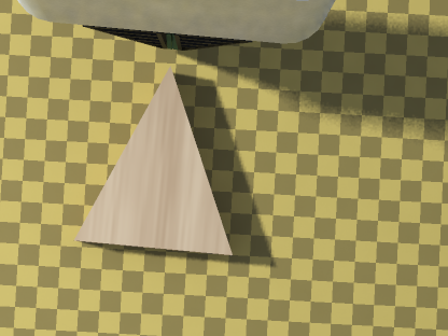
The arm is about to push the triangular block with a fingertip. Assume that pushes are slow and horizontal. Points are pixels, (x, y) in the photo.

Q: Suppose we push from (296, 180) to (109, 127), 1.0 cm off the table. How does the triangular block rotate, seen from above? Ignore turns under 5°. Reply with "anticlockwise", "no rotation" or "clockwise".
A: anticlockwise
